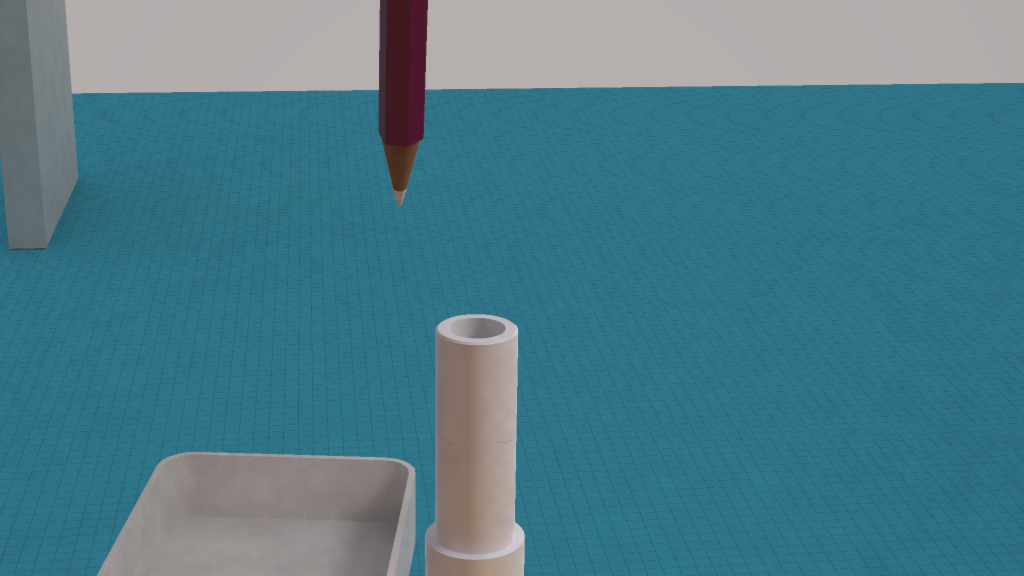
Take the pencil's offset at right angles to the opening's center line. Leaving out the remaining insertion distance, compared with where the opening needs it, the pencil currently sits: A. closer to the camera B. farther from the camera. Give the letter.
A
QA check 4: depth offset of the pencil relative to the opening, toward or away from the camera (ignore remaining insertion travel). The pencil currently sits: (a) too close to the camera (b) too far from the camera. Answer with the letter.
a
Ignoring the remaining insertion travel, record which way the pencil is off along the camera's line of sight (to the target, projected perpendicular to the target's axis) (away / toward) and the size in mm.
Toward, 3 mm
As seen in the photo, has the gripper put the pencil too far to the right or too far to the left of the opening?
It has put it too far to the left.
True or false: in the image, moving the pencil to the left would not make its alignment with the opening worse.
False
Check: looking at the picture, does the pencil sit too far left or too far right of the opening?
Too far left
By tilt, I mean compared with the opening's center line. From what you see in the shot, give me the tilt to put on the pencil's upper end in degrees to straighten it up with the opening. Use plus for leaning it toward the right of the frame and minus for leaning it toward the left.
-2°
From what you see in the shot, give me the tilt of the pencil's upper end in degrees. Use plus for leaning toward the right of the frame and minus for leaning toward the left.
2°
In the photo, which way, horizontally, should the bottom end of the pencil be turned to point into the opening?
Right
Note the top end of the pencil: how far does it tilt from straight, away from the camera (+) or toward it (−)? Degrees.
-19°
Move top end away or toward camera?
away
